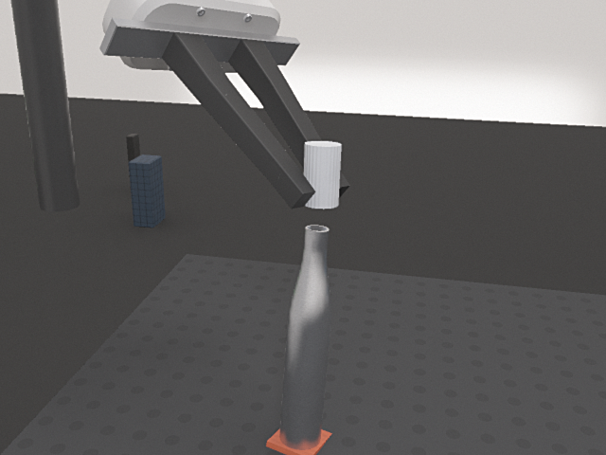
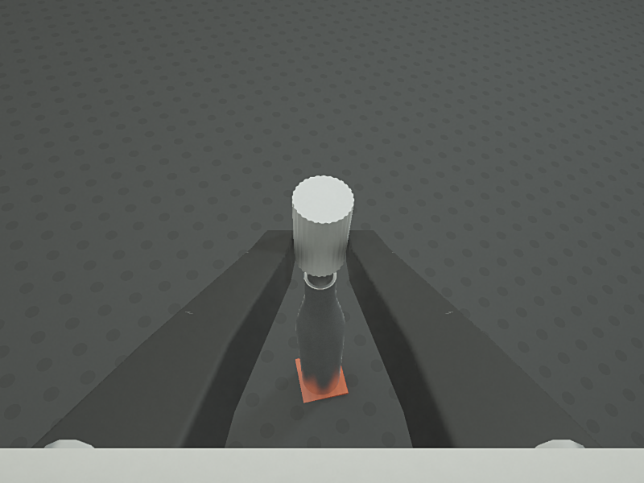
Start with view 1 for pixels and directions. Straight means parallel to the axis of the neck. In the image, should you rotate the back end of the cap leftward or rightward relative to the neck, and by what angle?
Rightward, 2°
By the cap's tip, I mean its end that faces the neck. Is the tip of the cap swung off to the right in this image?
Yes.
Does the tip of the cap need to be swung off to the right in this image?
No.
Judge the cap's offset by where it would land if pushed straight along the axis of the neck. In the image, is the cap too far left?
No
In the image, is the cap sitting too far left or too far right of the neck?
Right
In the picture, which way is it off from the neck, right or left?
right
